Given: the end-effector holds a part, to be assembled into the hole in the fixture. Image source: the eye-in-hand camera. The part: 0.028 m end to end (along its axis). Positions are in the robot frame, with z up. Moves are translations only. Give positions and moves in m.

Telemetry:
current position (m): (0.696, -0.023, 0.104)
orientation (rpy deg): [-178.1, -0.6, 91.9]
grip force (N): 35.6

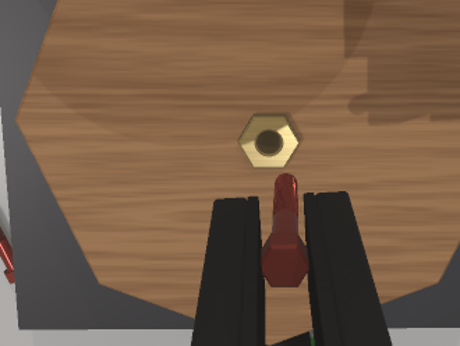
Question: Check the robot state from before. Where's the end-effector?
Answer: (0.696, -0.023, 0.104)
